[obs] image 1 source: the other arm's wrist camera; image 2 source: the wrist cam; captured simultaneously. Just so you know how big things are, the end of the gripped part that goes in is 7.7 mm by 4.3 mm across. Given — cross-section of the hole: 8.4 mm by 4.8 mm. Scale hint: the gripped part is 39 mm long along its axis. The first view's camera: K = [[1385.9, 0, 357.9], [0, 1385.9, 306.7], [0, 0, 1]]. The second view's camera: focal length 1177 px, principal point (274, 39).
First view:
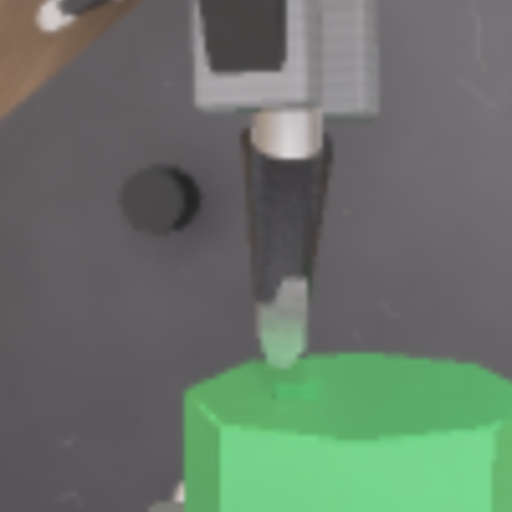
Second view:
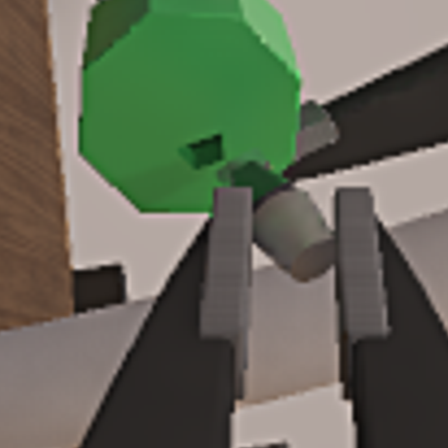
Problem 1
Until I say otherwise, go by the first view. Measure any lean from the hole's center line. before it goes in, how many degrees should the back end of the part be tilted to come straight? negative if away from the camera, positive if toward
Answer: -13°
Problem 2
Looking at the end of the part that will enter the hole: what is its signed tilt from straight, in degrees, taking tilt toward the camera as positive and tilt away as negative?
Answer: -13°
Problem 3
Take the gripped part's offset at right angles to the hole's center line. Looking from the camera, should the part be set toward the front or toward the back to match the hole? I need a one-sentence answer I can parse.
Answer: It should be set toward the back.
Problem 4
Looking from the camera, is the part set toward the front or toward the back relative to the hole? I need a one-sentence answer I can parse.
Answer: It is set toward the front.
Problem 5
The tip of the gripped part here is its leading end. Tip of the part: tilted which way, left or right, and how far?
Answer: 2° to the left
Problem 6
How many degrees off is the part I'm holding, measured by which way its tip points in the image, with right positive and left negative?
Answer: -2°
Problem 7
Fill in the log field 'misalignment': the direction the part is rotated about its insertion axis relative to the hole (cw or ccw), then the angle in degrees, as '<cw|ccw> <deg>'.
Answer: ccw 10
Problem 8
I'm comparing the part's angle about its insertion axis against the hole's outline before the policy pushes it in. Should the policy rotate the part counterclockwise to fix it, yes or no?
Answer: No.
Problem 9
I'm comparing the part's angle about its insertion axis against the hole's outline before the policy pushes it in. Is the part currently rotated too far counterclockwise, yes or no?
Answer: Yes.
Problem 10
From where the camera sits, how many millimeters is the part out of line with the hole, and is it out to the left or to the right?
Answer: 1.9 mm, to the left
